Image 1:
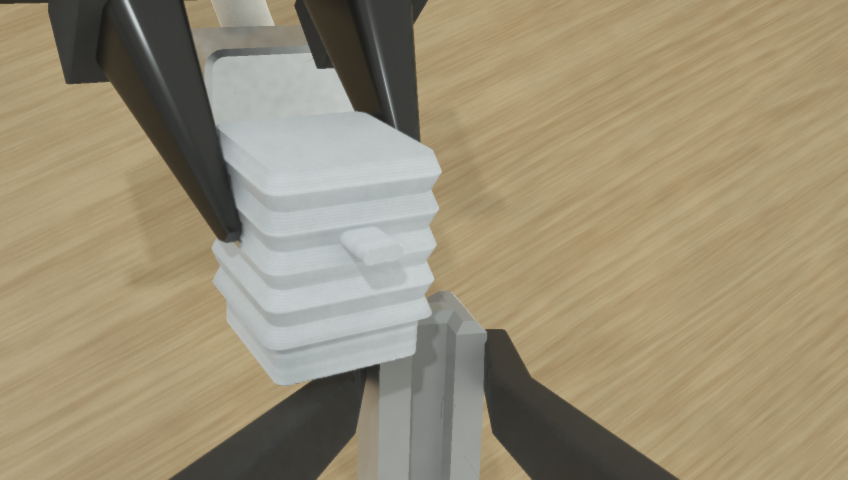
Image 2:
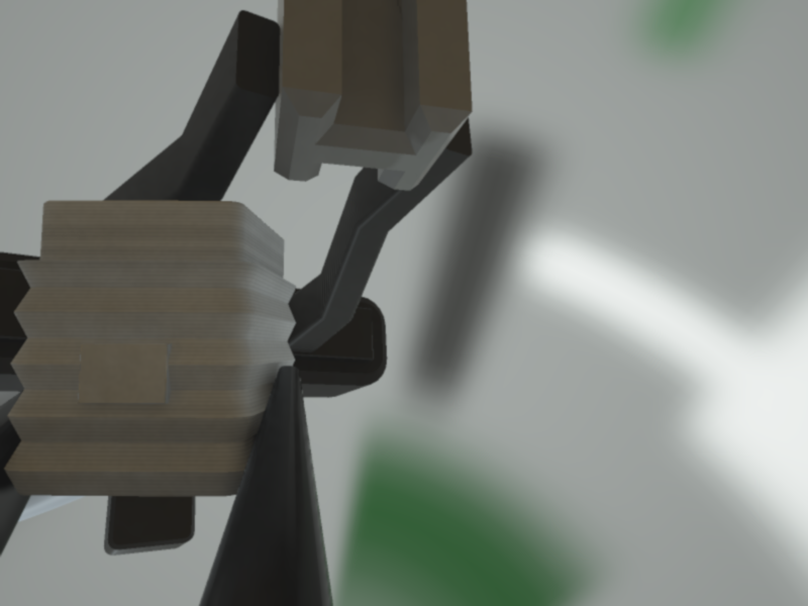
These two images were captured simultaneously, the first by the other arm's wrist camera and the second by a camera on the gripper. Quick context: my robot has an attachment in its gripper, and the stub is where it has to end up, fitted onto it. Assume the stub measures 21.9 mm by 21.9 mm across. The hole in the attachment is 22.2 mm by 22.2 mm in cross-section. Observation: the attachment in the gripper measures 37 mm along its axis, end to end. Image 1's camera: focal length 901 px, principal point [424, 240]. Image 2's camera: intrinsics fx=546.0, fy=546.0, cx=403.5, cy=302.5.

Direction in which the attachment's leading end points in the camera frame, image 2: [0.00, -1.00, 0.08]
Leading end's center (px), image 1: [319, 336]

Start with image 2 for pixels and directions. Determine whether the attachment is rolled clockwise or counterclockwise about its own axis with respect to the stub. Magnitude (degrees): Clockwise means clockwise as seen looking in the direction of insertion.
Counterclockwise, 15.8 degrees

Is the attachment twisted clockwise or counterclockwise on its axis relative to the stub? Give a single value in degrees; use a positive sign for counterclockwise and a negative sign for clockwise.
+15.8

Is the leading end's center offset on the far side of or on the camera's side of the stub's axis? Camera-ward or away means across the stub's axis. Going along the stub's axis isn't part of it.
Far side

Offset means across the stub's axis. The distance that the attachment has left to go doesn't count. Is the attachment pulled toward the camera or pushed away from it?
pushed
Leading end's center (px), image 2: [181, 223]
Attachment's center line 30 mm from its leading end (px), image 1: [322, 177]

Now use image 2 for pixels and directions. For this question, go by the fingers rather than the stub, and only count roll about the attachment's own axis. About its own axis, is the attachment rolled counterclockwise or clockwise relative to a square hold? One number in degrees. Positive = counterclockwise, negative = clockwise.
0.0
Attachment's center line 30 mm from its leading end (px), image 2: [173, 423]
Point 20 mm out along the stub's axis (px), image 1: [423, 214]
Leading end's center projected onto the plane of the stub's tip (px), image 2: [182, 200]
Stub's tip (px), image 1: [420, 307]

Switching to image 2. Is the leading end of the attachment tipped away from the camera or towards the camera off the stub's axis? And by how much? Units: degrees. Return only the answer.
Towards, 6.3 degrees

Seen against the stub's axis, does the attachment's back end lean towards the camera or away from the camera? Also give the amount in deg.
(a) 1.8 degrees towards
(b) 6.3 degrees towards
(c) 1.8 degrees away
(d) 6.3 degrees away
d

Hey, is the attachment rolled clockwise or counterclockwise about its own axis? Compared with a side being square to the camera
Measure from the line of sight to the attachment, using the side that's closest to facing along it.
Counterclockwise
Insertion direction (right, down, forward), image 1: [-0.03, 0.96, 0.29]
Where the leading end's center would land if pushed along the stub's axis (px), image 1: [319, 355]
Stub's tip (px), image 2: [362, 158]

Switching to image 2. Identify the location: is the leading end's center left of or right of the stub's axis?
Left

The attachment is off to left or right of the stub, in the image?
Left
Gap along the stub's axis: 3.7 mm
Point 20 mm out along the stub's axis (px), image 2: [364, 309]
